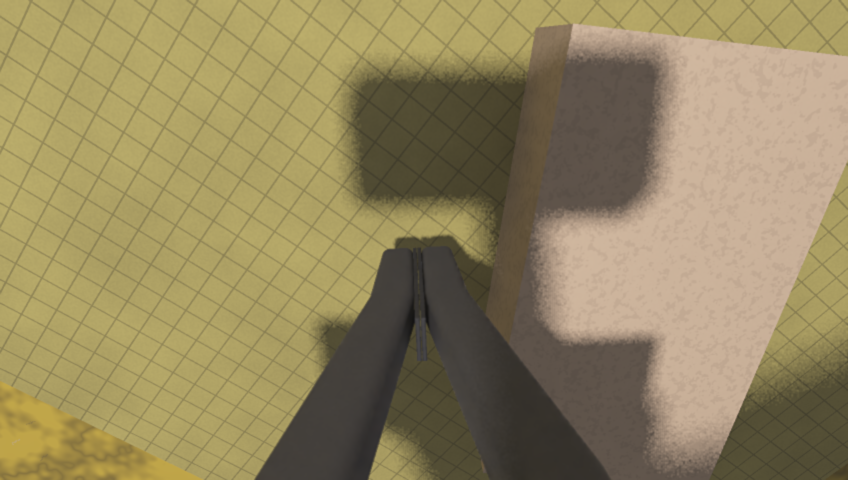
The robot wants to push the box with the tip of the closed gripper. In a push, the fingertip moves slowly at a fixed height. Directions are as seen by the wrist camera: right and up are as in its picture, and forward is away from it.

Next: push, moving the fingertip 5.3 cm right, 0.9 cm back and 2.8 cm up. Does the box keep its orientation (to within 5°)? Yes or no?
No

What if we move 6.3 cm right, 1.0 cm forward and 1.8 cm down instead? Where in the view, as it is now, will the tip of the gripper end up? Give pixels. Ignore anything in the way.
[617, 319]

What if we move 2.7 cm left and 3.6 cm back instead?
[291, 274]

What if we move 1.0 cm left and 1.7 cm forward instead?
[389, 262]

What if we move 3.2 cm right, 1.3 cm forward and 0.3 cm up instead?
[517, 254]
